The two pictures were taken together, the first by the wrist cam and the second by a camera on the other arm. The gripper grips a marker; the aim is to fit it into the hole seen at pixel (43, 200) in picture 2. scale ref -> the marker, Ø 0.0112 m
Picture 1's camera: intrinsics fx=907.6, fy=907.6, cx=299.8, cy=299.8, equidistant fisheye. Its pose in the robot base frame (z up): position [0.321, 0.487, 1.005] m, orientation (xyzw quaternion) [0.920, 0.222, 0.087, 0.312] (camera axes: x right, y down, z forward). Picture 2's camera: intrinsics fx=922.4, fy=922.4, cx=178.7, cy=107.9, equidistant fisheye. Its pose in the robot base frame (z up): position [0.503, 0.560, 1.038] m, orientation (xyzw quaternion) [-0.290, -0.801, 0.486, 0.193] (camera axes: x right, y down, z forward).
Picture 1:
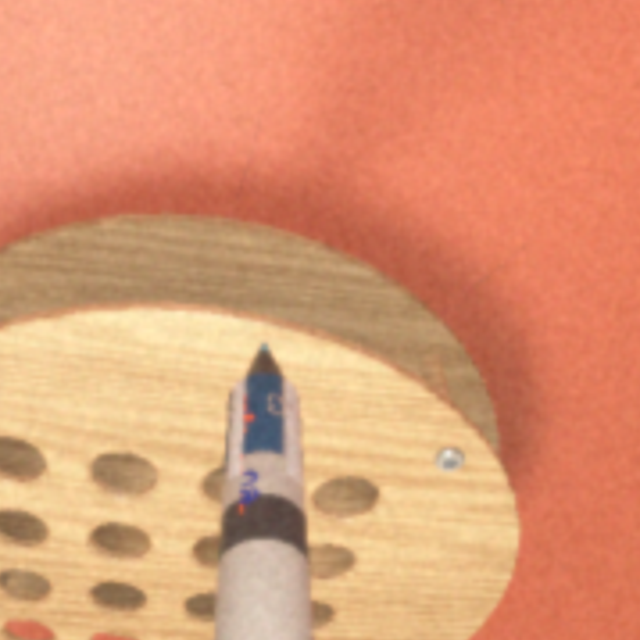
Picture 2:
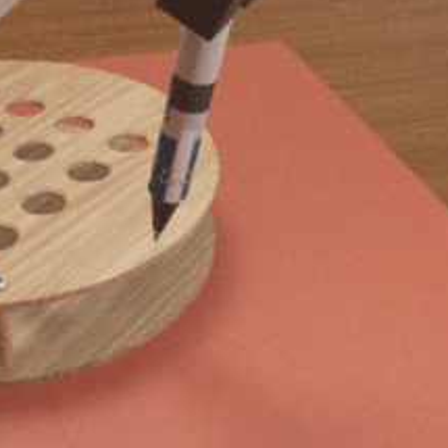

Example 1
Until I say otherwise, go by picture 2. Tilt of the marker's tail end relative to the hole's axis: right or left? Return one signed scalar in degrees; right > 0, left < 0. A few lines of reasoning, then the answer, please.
Leading end at (155, 240)
50 mm back along its center line: (191, 90)
If it were straight, that would be at (158, 80)
The difference has a component of 31.4 px right
At about 3.91 px/mm, that's 31.4 / 3.91 = 8.0 mm
Its tail end leans asin(8.0 / 50) = 9° that way, so its leading end points left
=> 9
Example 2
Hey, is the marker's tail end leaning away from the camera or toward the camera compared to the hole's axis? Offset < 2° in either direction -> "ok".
toward
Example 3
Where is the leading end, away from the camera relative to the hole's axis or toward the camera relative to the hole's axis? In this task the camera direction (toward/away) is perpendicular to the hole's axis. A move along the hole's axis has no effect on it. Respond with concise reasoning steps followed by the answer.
Picture 2: leading end at (155, 240), hole at (43, 200)
Picture 1: leading end at (264, 344), hole at (236, 490)
Let g be the gap along the axis, d the offset away from picture 2's camera, and s the offset to the right in picture 2
s ≈ 32.7 mm
In picture 2 it looks -13.0 mm out along the axis: 0.84 g + 0.54 d - 0.04 s = -13.0
In picture 1 it looks 3.9 mm across the axis (right is positive): -0.86 d - 0.51 s = 3.9
Solving: g = 1.5 mm, d = -23.9 mm
=> toward
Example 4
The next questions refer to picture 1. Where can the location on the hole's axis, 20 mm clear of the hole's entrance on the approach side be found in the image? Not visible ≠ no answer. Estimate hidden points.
(233, 571)
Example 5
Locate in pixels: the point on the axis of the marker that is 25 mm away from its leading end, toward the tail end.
(263, 429)
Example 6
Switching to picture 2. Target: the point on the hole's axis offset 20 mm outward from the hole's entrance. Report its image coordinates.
(40, 143)
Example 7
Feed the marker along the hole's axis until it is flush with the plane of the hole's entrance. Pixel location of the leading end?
(155, 244)
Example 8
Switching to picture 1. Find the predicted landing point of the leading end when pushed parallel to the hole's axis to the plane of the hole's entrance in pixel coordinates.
(264, 339)
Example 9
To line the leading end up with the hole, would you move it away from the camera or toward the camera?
away
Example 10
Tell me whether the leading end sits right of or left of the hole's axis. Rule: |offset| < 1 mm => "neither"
right
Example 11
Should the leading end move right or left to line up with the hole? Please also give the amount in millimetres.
4.5 mm left
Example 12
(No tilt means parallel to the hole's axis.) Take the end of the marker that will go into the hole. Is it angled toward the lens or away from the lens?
Away from the lens
